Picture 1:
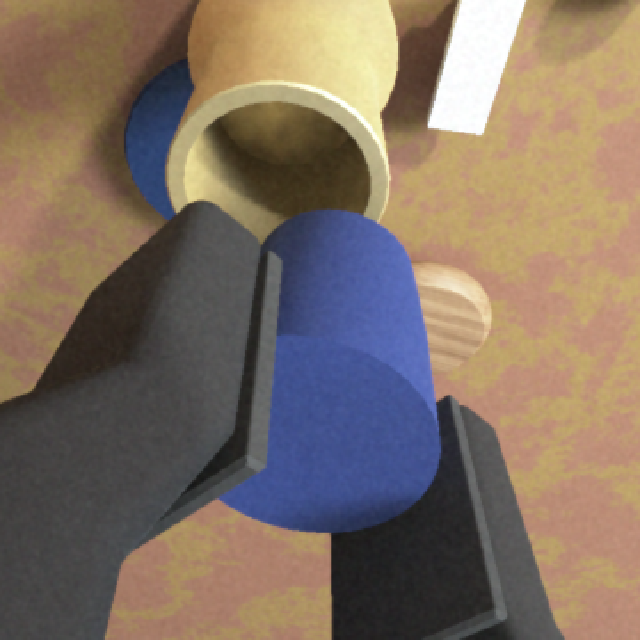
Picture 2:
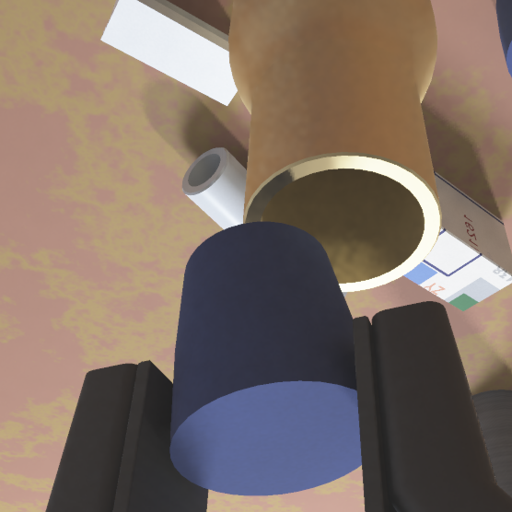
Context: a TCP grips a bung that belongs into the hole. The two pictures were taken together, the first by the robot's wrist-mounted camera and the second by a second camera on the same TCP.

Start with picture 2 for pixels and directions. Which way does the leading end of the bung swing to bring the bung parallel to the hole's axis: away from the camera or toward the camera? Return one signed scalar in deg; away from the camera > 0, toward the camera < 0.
-3

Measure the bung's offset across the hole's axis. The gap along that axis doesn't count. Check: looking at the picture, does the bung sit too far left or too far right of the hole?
Too far left

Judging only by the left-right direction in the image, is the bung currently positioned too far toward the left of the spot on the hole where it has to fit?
Yes

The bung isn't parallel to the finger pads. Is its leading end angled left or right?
left

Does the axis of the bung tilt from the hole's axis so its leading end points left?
yes

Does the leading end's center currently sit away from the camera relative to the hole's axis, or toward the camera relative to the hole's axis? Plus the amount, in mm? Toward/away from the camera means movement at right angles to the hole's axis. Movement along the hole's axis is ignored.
away, 2.9 mm

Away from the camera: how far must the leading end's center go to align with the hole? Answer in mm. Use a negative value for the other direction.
-2.9
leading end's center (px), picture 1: (333, 280)
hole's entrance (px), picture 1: (277, 187)
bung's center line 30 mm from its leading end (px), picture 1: (306, 426)
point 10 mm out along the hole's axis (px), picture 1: (273, 224)
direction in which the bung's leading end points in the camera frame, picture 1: [0.12, -0.46, 0.88]
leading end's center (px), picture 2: (257, 276)
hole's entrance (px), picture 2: (341, 231)
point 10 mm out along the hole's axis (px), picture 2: (344, 275)
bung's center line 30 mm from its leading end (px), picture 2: (278, 429)
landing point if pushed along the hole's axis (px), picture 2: (259, 242)
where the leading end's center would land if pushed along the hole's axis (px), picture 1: (333, 250)

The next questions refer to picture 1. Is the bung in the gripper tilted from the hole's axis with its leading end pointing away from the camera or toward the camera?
away

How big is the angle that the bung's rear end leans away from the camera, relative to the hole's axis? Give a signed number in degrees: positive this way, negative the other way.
-6
